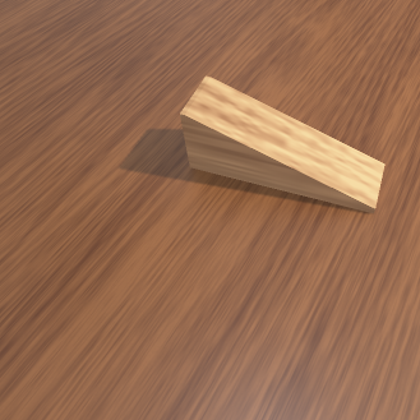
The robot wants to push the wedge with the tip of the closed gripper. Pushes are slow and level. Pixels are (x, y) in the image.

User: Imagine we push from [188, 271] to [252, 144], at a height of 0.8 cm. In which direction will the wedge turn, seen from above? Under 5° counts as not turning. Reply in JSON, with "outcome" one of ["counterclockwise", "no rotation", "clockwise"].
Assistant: {"outcome": "clockwise"}
